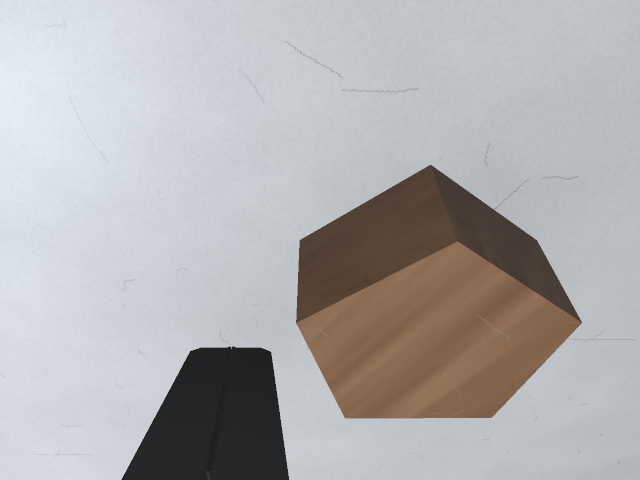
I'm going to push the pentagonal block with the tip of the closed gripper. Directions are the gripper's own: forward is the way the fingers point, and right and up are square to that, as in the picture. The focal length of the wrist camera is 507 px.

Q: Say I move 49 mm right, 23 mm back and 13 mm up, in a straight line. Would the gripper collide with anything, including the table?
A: Yes

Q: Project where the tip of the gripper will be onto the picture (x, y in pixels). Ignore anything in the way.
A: [506, 417]

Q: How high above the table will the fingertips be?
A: 36 mm

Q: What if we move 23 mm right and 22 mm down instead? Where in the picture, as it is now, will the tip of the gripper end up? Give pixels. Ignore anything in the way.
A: [333, 413]

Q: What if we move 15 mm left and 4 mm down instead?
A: [166, 364]

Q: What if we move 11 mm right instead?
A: [283, 353]
